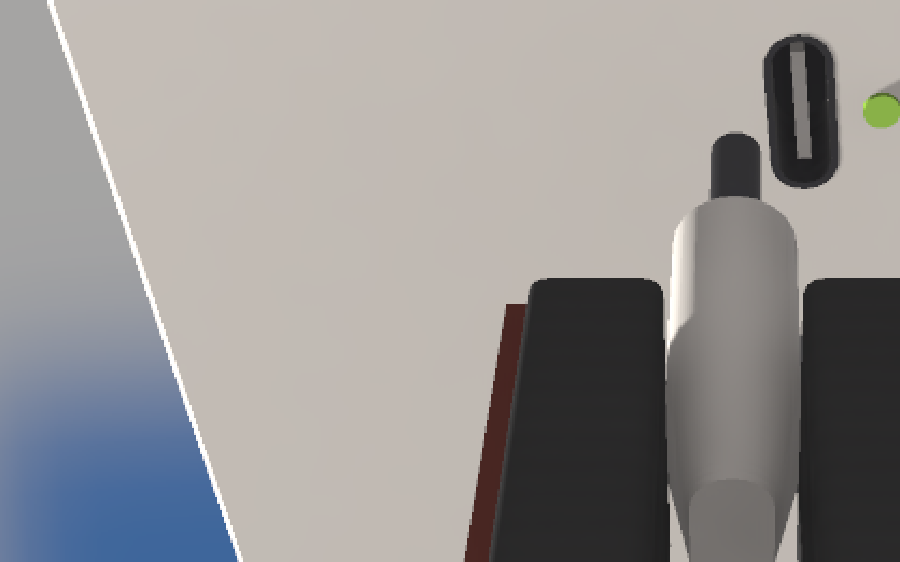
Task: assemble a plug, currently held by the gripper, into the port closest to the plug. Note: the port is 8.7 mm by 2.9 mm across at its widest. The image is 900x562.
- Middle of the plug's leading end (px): (735, 197)
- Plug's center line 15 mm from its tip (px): (733, 392)
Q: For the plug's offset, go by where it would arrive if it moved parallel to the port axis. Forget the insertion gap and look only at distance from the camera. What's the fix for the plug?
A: Move it toward the camera.
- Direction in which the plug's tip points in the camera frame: [0.01, -0.68, 0.74]
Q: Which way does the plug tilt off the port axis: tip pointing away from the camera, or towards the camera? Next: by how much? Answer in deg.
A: 2 degrees towards
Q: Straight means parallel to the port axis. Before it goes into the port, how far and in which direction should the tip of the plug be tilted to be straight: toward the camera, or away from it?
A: 2° away from the camera
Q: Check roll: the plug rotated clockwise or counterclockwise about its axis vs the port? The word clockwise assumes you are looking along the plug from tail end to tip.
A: Clockwise
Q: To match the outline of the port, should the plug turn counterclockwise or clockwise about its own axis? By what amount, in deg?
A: 5 degrees counterclockwise
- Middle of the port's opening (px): (801, 114)
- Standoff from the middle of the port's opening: 6.4 mm
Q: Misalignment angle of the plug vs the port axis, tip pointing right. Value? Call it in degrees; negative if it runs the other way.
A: 1
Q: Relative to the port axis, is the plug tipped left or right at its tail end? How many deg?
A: 1 degree left
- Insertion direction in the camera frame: [-0.01, -0.65, 0.76]
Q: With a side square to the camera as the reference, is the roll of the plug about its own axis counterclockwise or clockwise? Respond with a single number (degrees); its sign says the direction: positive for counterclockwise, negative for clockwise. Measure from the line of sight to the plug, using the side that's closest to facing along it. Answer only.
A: 0
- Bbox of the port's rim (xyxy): [770, 42, 831, 182]
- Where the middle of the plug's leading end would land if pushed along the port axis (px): (735, 130)
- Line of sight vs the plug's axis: 36 degrees
